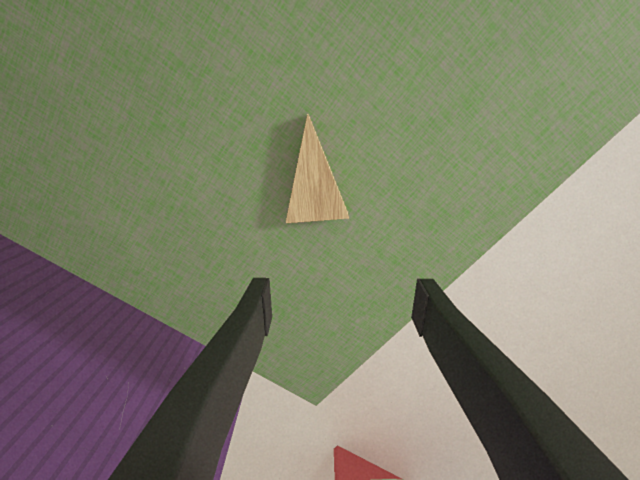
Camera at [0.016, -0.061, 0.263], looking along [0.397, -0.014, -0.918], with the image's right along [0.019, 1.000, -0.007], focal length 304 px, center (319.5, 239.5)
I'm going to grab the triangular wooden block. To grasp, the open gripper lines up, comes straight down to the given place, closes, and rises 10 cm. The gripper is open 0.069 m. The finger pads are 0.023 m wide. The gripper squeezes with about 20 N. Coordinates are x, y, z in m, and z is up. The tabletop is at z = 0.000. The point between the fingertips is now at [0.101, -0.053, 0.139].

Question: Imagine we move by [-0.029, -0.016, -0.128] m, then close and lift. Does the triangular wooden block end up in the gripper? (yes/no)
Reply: yes

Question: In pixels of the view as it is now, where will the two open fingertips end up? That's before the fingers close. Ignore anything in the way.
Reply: [273, 181] and [356, 181]

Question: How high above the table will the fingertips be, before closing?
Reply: 0.011 m

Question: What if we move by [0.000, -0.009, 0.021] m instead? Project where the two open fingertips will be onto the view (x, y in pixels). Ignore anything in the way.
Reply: [243, 325] and [406, 326]

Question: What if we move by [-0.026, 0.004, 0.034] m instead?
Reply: [262, 288] and [461, 289]

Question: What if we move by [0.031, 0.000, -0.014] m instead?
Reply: [279, 329] and [401, 330]

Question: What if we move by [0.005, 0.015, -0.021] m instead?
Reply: [305, 283] and [430, 284]

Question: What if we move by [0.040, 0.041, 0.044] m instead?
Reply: [363, 441] and [535, 443]

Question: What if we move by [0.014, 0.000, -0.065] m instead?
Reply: [287, 261] and [385, 262]

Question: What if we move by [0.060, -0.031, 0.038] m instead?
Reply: [200, 459] and [353, 460]

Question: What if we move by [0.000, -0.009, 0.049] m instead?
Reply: [223, 380] and [427, 382]
